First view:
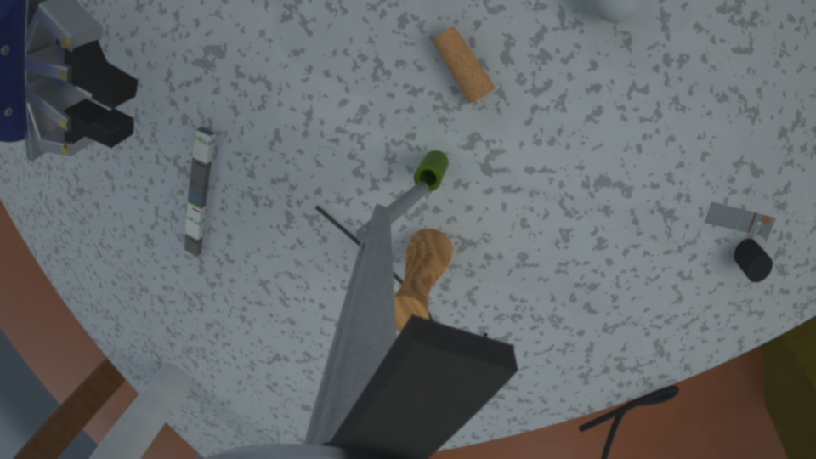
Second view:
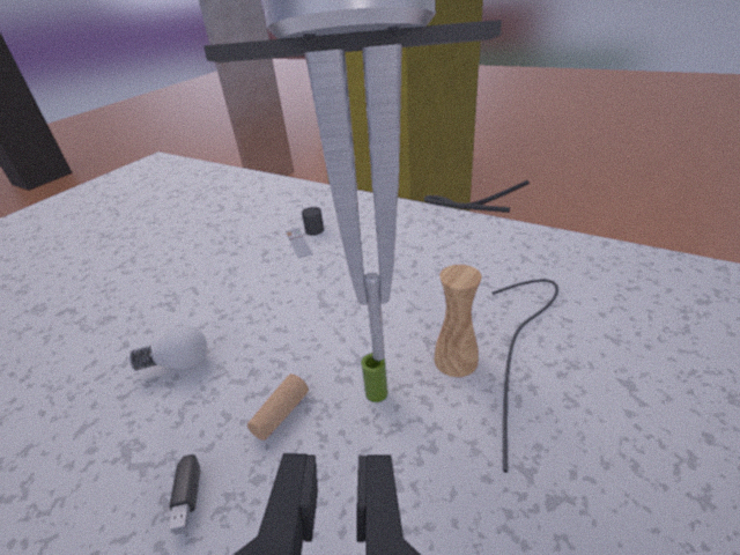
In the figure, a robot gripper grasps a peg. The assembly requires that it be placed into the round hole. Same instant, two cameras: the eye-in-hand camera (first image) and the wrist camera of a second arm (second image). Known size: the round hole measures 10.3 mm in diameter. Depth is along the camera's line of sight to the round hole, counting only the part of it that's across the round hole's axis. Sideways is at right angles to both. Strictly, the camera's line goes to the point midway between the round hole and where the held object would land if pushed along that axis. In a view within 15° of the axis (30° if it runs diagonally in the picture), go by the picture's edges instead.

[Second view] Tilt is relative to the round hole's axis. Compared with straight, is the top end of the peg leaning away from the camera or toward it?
Toward
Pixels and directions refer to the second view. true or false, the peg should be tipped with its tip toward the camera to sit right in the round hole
true
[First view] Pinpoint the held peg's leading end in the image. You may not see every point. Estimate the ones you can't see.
[422, 187]
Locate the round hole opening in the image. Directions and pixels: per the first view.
[427, 178]
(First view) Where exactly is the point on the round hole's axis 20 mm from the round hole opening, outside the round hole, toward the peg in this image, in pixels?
[420, 191]
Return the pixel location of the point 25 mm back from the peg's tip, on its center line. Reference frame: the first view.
[406, 200]
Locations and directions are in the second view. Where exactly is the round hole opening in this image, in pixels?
[373, 361]
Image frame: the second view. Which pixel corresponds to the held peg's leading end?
[379, 355]
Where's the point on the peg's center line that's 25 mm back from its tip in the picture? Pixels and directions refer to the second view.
[376, 332]
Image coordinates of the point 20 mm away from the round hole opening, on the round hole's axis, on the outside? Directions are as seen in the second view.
[370, 339]
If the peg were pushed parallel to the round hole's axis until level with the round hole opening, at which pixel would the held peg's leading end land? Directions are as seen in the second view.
[379, 361]
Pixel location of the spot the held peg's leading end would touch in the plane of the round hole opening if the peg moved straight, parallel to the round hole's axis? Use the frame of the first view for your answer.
[424, 184]
